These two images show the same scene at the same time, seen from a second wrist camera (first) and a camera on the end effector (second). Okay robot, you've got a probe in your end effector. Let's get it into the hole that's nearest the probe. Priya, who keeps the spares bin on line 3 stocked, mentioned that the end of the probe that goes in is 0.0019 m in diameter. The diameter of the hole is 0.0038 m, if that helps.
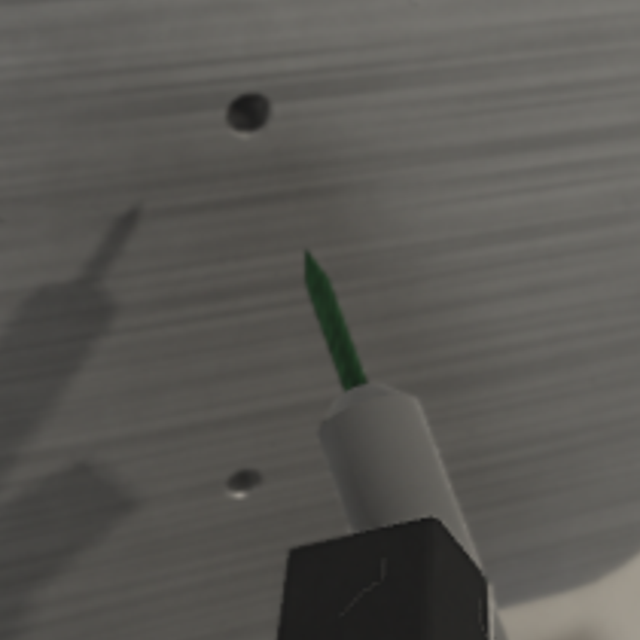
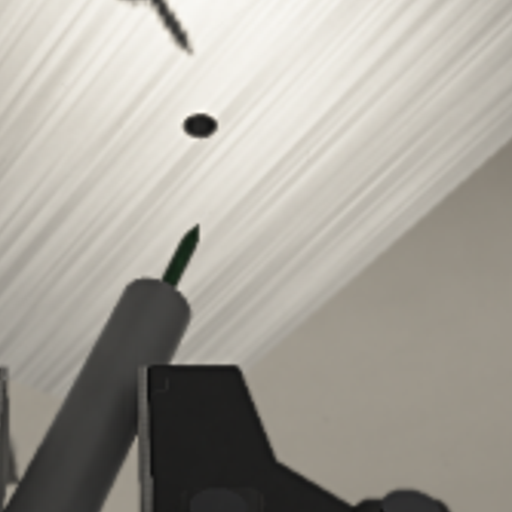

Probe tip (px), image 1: (305, 250)
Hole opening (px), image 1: (249, 115)
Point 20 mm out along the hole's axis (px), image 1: (324, 264)
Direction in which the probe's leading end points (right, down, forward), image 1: [-0.35, -0.89, 0.30]
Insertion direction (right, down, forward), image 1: [-0.38, -0.70, 0.61]
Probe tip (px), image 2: (198, 224)
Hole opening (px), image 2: (200, 126)
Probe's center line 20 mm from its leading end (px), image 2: (139, 340)
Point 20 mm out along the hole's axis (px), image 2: (203, 249)
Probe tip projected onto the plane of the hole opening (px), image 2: (195, 121)
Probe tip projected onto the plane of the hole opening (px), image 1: (244, 125)
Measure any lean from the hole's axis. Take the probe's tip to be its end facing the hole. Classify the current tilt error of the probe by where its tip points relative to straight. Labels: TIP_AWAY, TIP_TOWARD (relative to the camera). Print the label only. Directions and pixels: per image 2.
TIP_AWAY
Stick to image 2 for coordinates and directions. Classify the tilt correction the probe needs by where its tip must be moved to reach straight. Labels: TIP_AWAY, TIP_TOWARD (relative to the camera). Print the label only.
TIP_TOWARD
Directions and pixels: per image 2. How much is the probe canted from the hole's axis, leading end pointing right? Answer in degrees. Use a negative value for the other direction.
19
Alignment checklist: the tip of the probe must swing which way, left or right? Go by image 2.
left
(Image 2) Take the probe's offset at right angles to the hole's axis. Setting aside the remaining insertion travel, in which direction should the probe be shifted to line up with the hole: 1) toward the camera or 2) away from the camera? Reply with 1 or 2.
2
